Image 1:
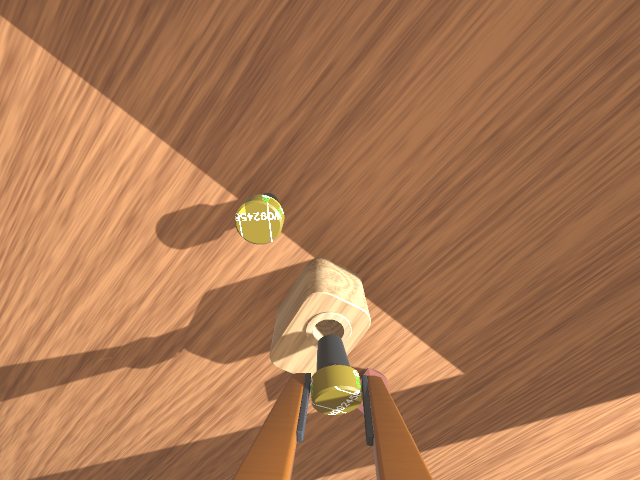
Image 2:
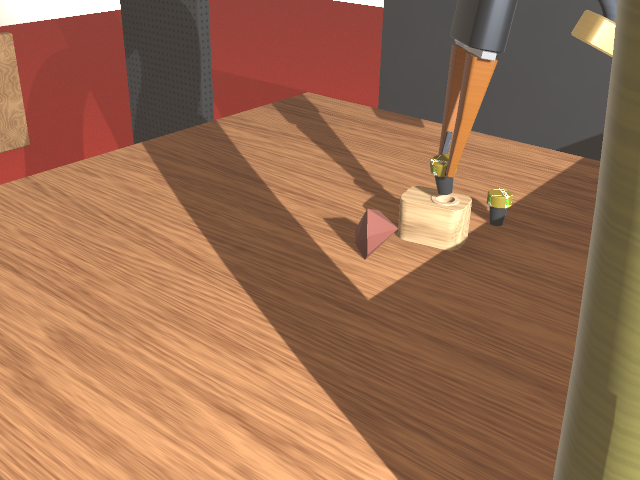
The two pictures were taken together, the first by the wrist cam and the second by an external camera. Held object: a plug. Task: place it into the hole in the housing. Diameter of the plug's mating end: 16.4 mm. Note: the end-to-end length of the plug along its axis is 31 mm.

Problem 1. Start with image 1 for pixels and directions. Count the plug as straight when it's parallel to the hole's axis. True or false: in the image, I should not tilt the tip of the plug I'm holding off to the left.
True
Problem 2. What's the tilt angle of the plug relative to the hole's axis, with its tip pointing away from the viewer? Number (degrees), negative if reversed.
-9
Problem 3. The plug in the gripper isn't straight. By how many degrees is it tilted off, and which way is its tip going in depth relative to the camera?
9°, tip toward the camera
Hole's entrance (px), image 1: (328, 331)
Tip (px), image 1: (329, 342)
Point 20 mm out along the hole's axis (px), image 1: (329, 360)
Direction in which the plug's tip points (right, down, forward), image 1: [-0.09, -0.57, 0.82]
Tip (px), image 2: (445, 191)
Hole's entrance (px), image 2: (445, 198)
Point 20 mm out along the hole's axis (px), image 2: (447, 177)
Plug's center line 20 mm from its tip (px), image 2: (443, 171)
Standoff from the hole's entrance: 7.2 mm
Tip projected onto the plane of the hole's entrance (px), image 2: (444, 199)
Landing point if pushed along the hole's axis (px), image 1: (329, 333)
